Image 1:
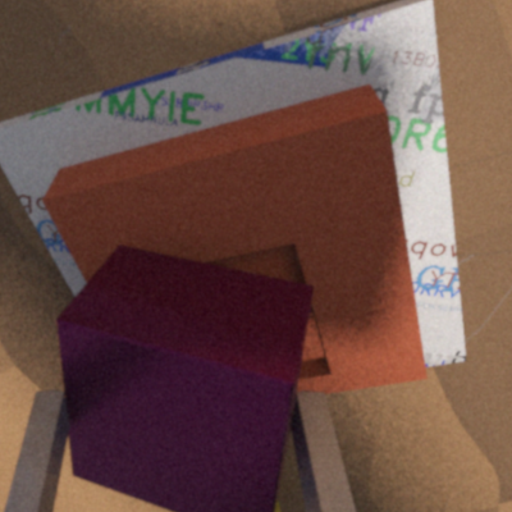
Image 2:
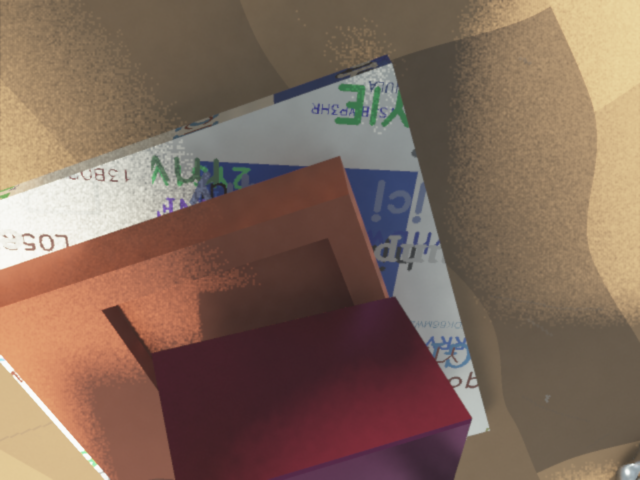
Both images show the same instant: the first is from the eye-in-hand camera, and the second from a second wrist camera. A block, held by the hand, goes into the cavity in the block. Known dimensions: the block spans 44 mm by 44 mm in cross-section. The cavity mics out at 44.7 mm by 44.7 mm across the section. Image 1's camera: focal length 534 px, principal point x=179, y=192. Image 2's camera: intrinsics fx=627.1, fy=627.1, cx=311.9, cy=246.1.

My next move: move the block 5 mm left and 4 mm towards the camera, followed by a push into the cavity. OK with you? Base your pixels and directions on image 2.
No. Tilt the block's rear end 15° left and 5° towards the camera, pivoting on its leading end. Twist it 19° counterclockwise, as seen from its rear end. Then make that move, and guide it straight in.
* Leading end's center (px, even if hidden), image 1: x=207, y=340
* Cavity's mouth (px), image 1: x=226, y=330
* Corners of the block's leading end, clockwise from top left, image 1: x=122, y=245, x=312, y=285, x=288, y=430, x=126, y=382
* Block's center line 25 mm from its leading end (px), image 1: x=171, y=423
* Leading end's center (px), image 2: x=280, y=399
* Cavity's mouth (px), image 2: x=256, y=357
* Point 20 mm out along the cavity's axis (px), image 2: x=256, y=438
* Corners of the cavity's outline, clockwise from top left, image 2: x=100, y=310, x=327, y=237, x=390, y=397, x=200, y=451
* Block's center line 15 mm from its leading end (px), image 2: x=304, y=465
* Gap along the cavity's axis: 8 mm
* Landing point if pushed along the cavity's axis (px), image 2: x=279, y=371
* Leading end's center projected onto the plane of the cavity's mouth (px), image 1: x=208, y=317
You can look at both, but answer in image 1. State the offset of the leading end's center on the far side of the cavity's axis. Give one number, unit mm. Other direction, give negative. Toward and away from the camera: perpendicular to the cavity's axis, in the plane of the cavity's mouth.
-4
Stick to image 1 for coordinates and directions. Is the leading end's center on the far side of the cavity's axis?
No
